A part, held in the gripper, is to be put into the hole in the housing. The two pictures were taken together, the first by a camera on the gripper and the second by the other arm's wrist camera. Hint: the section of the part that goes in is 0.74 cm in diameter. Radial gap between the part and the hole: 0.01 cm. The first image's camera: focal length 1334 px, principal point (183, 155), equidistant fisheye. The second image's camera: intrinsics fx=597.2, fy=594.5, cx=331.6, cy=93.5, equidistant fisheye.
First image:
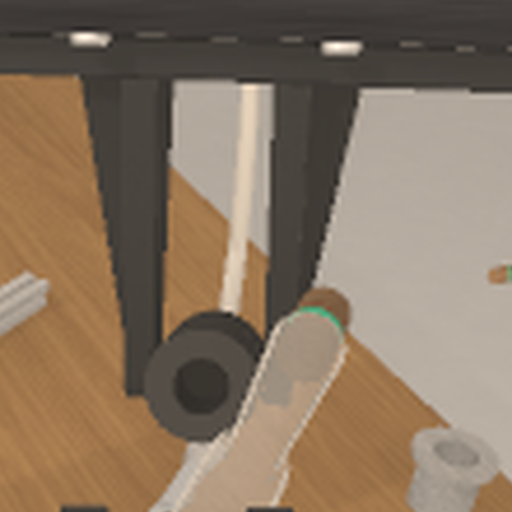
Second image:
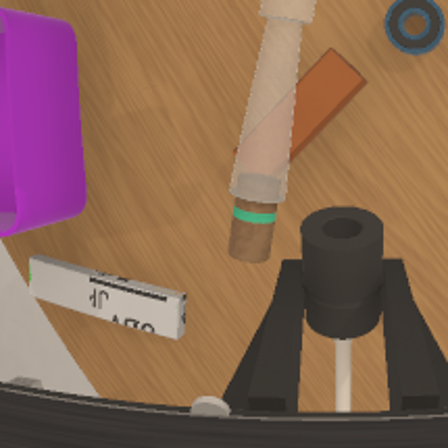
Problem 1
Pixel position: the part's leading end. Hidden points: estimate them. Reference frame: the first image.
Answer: (325, 311)
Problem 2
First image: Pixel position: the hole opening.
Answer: (201, 386)
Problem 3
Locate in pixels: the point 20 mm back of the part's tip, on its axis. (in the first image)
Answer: (293, 376)
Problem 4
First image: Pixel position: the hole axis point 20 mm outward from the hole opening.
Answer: (185, 415)
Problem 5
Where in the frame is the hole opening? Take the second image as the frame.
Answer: (342, 227)
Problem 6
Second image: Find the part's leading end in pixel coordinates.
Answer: (248, 255)
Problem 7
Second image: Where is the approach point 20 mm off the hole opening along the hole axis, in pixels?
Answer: (340, 131)
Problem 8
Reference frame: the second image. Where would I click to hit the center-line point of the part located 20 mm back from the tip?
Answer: (264, 145)
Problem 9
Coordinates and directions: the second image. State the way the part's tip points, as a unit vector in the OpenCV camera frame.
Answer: [-0.16, 0.98, 0.05]
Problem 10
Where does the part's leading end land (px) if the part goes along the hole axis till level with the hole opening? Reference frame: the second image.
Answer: (249, 261)
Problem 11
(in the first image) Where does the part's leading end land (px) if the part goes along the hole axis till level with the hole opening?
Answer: (325, 310)
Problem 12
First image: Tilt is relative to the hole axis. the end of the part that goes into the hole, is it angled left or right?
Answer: right
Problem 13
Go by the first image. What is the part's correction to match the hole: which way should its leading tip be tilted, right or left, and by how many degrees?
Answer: Left, 11 degrees
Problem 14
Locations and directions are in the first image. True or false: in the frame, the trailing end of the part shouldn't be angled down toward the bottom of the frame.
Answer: True
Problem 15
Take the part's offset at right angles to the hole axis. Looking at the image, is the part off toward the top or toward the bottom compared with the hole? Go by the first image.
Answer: It's off toward the top of the image.
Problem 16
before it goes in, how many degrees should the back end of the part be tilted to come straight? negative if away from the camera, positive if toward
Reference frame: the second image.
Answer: +16°
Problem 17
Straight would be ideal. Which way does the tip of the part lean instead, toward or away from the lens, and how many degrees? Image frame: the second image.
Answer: Toward the lens, 16°
